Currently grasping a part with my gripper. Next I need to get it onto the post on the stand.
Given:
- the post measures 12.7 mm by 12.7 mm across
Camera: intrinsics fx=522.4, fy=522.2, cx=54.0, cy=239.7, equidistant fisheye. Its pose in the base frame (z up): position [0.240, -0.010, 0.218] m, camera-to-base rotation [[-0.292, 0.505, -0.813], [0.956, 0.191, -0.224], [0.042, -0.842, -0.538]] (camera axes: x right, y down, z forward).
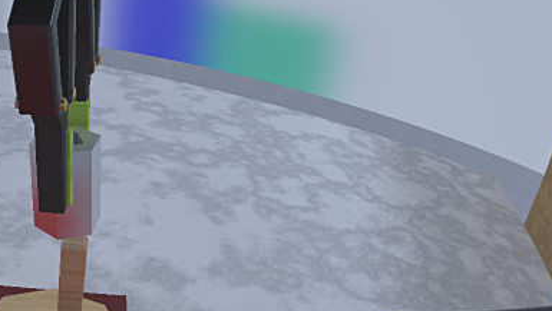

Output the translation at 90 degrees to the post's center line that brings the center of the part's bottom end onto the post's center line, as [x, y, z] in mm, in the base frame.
[-2.2, 3.6, 0.0]
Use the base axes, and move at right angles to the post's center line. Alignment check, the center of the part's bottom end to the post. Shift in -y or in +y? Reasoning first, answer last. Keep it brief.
Move right ≈ 4.0 mm, along [-0.23, 0.97, 0.00]
Move away from the camera ≈ 1.3 mm, along [-0.97, -0.23, 0.00]
y: 4.0 × 0.97 + 1.3 × -0.23 = 3.6 mm
Answer: +y
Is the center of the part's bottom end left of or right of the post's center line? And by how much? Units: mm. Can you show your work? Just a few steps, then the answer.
Leading end at [67, 221], post at [74, 239]
Gap along the axis ≈ 10.2 mm
Pushed straight on, it lands at [66, 239]
Its miss has a component of 8.4 px left
Scale that way ≈ 2.09 px/mm
Offset = 8.4 / 2.09 = 4.0 mm
Answer: left, 4.0 mm
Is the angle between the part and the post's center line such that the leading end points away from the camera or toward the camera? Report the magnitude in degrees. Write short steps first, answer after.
If it were straight, the part would be seen about 60° from end-on
It's seen about 57° from end-on
Its top leans 60 - 57 = 3° toward the camera, so its leading end points away from the camera
Answer: away, 3°
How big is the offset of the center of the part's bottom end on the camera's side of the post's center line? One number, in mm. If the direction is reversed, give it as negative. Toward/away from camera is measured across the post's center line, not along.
1.3
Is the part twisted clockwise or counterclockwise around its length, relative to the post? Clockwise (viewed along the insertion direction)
counterclockwise
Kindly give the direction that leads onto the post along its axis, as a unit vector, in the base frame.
[0.00, 0.00, -1.00]
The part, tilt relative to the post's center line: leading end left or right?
right
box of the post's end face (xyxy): [63, 232, 86, 245]
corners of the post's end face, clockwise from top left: [64, 232], [86, 234], [85, 245], [63, 244]
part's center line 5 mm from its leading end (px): [67, 212]
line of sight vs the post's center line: 58°
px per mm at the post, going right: 2.1
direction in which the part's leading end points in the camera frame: [0.03, 0.82, 0.57]
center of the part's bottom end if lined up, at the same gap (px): [76, 220]
